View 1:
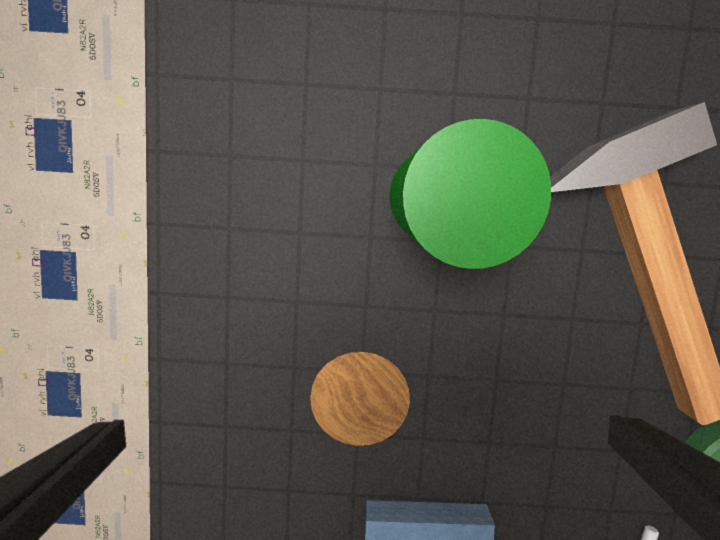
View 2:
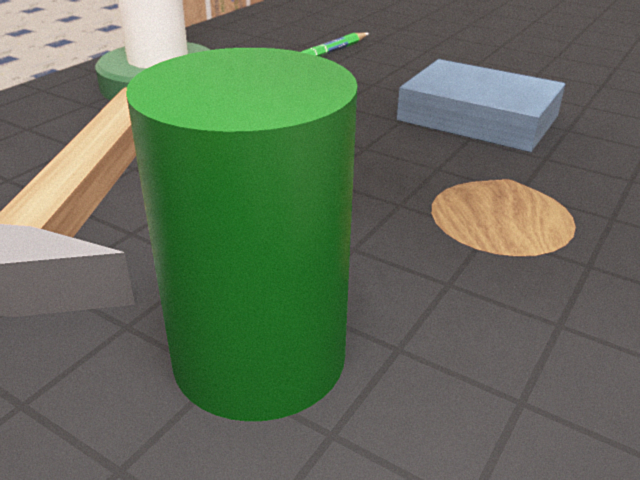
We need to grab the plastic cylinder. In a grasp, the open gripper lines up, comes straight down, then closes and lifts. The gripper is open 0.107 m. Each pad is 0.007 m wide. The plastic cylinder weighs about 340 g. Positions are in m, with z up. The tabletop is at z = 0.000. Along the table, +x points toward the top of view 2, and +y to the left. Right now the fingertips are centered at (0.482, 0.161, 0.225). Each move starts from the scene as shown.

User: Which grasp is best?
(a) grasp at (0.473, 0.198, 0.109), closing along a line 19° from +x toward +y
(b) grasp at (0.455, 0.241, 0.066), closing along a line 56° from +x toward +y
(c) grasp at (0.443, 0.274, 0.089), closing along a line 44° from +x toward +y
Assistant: (b)

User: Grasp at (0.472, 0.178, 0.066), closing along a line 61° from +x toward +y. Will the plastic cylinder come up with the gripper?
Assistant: No.

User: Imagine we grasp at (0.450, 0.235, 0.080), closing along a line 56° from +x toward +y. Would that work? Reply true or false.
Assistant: true

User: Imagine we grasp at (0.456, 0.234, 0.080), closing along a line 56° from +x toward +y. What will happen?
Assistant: It's held firmly, and lifts cleanly.

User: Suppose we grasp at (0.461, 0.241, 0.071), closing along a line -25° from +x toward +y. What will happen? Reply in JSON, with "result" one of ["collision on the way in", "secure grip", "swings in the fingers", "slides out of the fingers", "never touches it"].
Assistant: {"result": "secure grip"}

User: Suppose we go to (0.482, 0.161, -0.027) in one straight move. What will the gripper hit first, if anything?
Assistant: The plastic cylinder

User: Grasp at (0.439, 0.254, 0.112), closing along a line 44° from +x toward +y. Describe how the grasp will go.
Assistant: The fingers miss it, and close on air.

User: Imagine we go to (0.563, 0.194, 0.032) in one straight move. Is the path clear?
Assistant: Yes

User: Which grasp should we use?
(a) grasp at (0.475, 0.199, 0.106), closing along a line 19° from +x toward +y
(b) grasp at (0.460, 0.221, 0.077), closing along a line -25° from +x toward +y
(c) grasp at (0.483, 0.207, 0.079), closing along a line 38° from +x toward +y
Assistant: (b)

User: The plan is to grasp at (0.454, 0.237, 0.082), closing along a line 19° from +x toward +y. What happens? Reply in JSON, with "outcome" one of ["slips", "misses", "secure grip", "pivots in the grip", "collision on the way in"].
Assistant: {"outcome": "secure grip"}
